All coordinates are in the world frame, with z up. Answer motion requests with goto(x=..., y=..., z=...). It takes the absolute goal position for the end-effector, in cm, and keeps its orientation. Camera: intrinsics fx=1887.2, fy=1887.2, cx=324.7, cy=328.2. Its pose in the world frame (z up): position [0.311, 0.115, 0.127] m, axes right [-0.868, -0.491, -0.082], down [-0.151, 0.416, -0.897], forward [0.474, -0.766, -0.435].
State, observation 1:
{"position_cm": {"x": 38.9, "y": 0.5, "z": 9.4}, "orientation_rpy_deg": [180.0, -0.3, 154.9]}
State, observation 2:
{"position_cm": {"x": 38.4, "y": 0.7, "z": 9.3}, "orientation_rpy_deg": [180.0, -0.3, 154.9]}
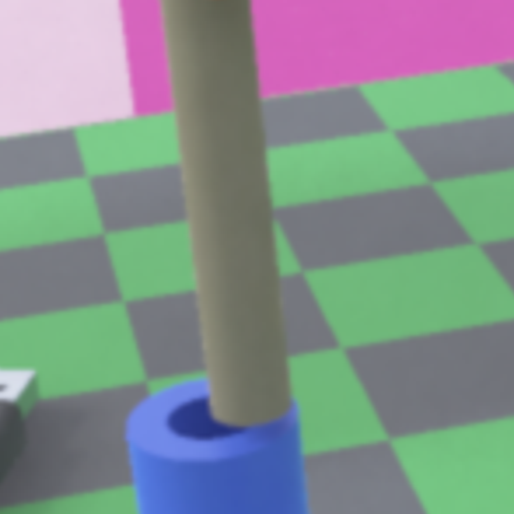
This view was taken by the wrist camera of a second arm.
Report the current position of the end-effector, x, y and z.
{"x": 38.4, "y": 0.7, "z": 9.3}
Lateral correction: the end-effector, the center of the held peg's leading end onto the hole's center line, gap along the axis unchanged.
goto(x=38.7, y=0.8, z=9.3)
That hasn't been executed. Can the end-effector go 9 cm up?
goto(x=38.4, y=0.7, z=18.3)
